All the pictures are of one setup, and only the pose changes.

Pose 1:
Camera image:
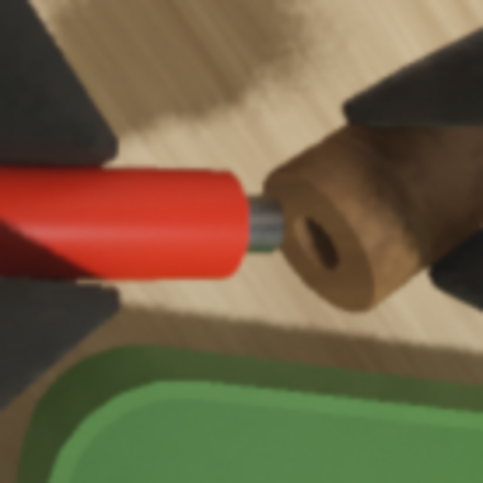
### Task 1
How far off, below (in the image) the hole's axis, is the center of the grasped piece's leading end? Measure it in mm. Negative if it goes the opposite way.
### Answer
-5
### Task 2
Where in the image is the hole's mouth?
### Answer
(316, 243)

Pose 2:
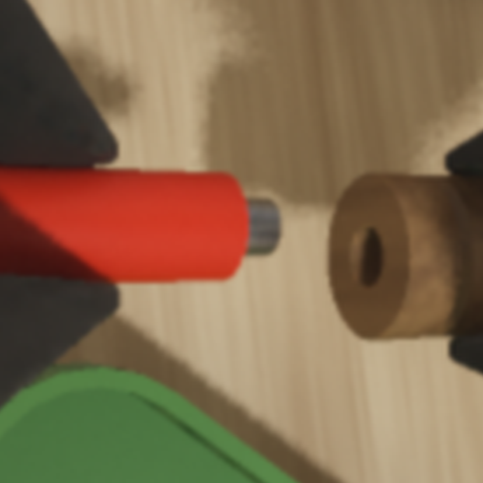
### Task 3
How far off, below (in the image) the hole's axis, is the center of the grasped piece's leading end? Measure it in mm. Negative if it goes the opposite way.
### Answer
-3
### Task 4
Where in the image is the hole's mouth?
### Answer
(366, 257)

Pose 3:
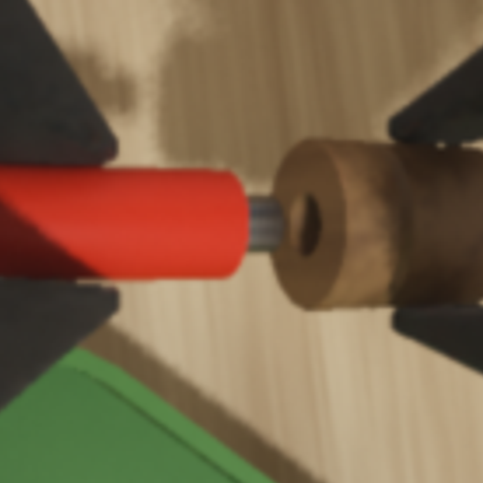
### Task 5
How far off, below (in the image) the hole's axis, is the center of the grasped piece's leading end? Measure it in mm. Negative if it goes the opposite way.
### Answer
0
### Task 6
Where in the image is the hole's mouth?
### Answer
(305, 224)

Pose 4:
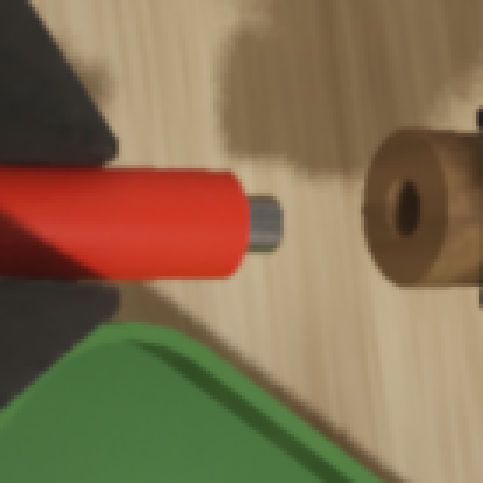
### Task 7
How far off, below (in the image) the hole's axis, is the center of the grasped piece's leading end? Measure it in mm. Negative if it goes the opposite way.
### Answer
2
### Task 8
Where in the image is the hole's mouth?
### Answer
(403, 208)

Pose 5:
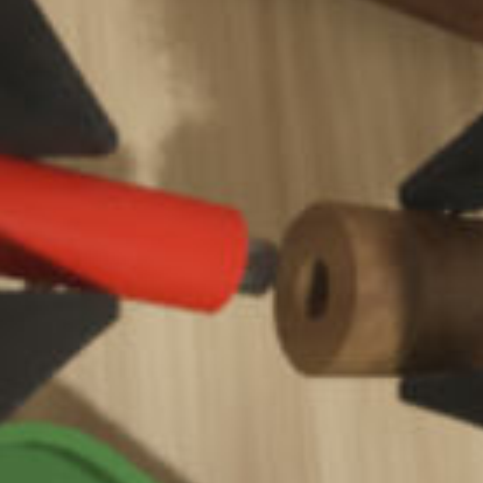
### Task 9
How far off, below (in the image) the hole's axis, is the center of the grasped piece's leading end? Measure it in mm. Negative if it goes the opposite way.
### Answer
-2
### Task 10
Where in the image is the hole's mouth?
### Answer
(312, 289)

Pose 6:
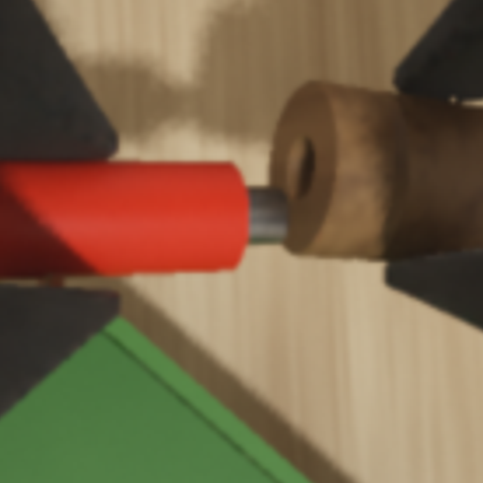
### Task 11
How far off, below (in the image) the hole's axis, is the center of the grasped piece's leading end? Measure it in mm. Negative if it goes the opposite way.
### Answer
5
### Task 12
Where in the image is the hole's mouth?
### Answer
(300, 168)

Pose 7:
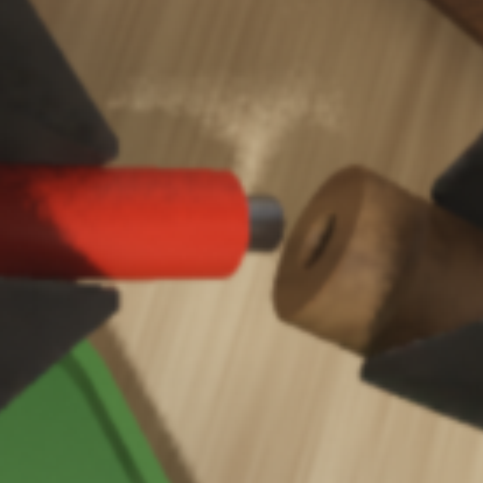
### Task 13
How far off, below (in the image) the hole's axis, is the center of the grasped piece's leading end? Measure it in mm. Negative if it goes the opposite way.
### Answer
1
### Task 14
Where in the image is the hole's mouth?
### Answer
(316, 240)

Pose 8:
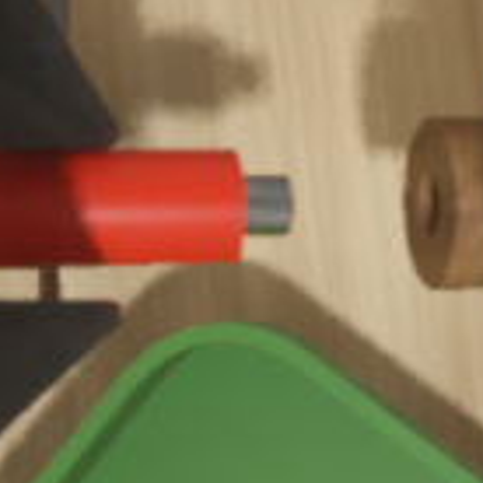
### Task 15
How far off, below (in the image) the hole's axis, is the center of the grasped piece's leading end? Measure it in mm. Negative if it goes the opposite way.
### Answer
0
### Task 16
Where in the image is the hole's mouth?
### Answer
(428, 203)
